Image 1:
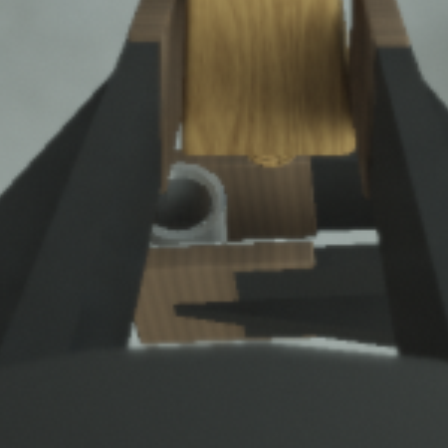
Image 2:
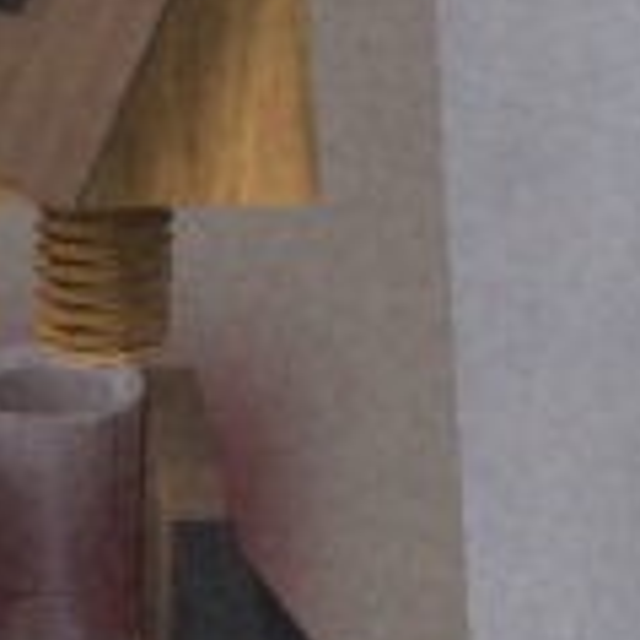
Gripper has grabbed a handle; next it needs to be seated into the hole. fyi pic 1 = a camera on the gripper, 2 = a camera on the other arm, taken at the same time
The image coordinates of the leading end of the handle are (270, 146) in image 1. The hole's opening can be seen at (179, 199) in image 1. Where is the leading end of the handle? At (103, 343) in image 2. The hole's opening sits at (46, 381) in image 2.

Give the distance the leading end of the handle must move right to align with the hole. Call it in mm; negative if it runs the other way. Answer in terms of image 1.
-16
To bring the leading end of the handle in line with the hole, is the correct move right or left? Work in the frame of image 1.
left
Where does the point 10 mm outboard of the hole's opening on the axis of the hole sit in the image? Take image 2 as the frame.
(46, 265)
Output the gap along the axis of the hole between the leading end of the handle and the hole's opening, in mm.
10 mm
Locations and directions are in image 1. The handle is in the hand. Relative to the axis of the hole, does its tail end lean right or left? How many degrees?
left, 3°
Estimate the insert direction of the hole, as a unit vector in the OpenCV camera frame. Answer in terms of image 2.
[-0.01, 0.94, 0.35]
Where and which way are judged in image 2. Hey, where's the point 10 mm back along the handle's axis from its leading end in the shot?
(104, 208)
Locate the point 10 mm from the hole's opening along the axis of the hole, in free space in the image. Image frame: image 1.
(176, 163)
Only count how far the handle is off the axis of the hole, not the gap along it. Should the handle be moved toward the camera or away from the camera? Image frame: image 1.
toward the camera
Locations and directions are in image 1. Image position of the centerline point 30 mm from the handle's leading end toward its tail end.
(264, 19)
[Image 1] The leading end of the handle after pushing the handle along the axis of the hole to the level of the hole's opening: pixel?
(270, 182)
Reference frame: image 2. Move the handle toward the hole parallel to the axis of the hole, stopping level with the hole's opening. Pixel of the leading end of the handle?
(101, 468)
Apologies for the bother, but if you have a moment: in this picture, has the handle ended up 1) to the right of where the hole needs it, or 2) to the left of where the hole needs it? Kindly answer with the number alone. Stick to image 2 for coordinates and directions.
1
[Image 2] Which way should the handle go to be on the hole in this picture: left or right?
left
